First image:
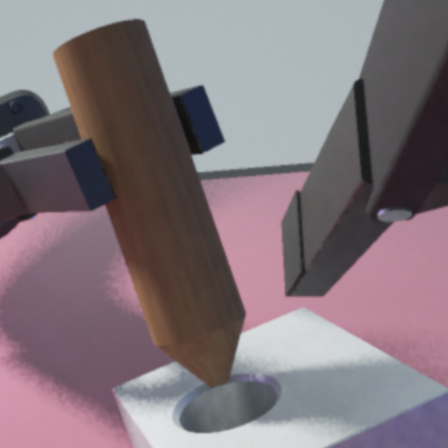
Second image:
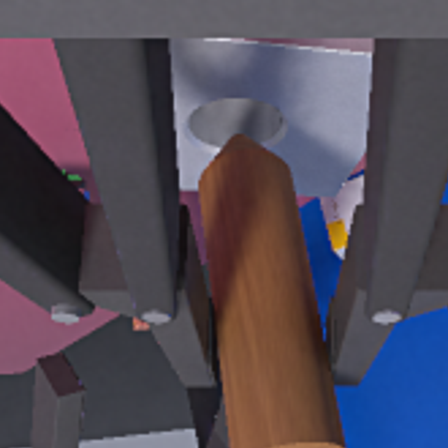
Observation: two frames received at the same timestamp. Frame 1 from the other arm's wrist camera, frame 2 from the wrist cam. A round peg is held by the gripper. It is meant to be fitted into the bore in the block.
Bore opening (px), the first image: (226, 401)
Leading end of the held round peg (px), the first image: (219, 383)
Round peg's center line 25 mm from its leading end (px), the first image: (187, 291)
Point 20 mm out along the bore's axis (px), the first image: (203, 332)
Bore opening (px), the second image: (235, 129)
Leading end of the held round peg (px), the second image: (238, 140)
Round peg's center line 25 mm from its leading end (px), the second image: (250, 213)
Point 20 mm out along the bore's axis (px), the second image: (239, 195)
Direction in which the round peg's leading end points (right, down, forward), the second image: [-0.14, -0.88, 0.45]
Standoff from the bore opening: 4.7 mm
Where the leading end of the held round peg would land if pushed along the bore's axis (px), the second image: (237, 125)
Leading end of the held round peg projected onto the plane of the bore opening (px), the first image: (224, 399)
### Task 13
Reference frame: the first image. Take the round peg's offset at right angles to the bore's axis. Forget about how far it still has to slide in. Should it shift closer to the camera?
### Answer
Yes
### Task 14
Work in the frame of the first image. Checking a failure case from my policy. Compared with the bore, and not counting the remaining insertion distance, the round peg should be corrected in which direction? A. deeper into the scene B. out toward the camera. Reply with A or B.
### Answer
B
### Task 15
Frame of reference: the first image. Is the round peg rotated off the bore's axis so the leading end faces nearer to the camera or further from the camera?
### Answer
Nearer
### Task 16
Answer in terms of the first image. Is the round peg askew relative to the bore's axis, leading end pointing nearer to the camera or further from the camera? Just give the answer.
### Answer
Nearer
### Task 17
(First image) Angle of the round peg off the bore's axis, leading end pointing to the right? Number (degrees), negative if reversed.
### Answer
+1.5
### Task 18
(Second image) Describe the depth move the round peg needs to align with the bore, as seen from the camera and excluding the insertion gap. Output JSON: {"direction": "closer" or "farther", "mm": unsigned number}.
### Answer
{"direction": "farther", "mm": 1.7}
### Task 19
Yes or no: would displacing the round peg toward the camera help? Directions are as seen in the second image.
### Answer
No
